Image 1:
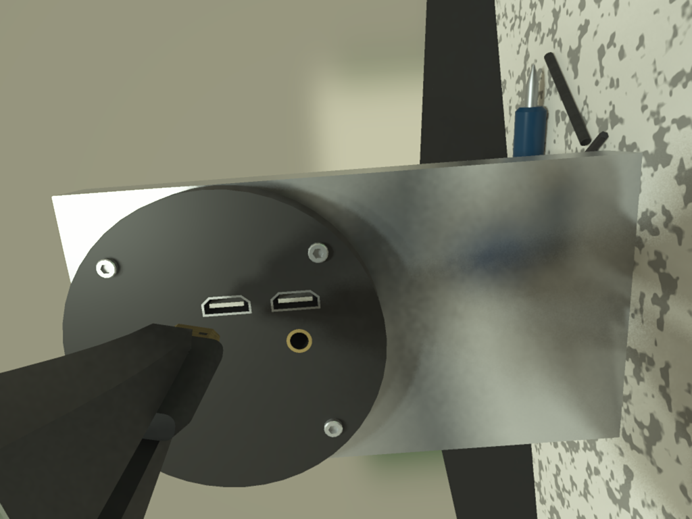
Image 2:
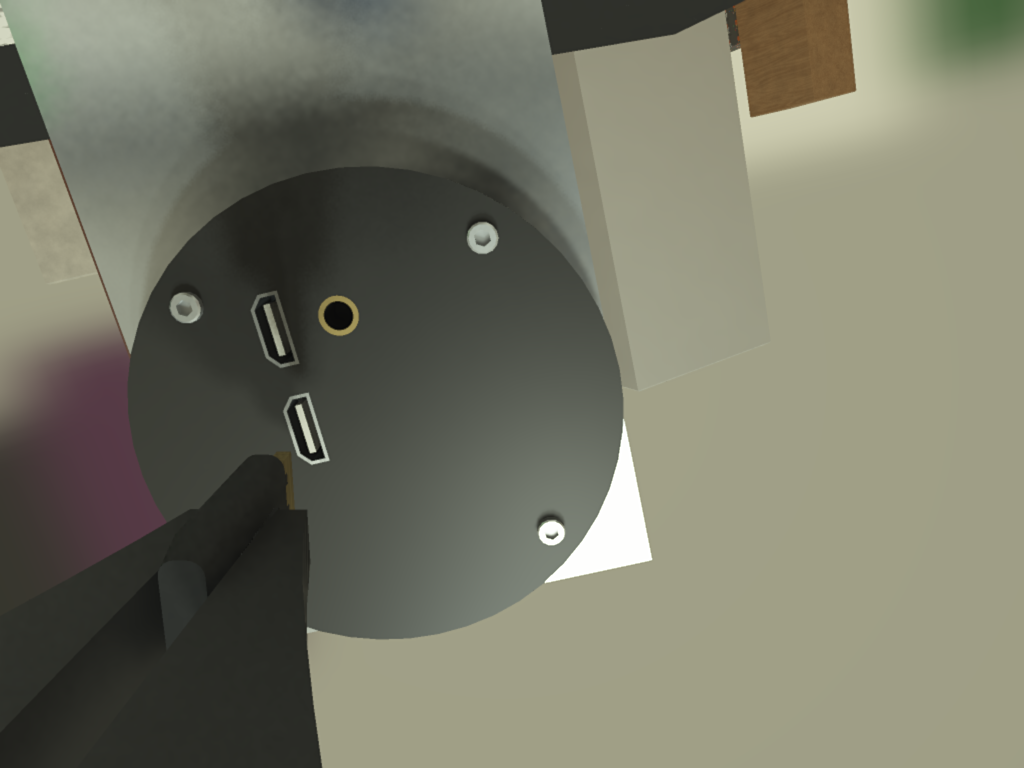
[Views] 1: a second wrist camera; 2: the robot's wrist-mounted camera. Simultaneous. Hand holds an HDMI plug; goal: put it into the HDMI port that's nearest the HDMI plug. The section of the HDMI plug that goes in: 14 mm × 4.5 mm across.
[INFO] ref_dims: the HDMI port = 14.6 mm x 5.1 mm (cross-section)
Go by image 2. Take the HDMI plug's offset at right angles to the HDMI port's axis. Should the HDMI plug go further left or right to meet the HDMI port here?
left
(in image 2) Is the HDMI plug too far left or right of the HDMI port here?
right
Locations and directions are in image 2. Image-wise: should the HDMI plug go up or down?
Up
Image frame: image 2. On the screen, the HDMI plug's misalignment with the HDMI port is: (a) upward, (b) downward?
(b) downward
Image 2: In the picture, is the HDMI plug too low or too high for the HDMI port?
It's too low in the picture.
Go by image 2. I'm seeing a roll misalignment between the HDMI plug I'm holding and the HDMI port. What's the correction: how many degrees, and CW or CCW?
14° CCW
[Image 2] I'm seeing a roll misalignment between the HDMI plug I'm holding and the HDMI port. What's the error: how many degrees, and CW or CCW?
14° CW
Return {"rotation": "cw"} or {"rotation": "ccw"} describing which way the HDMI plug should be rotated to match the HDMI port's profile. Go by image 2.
{"rotation": "ccw"}
